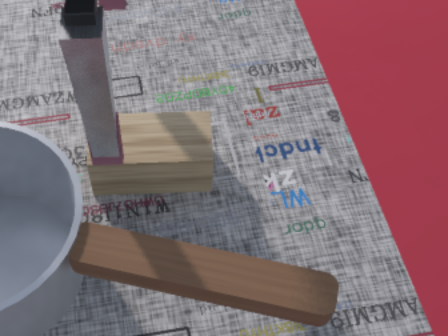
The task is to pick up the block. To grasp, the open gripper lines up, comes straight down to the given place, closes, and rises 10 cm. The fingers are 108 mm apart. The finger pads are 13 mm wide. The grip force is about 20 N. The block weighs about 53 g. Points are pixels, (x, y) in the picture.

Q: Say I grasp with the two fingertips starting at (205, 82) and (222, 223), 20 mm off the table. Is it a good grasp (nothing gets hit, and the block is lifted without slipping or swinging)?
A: Yes
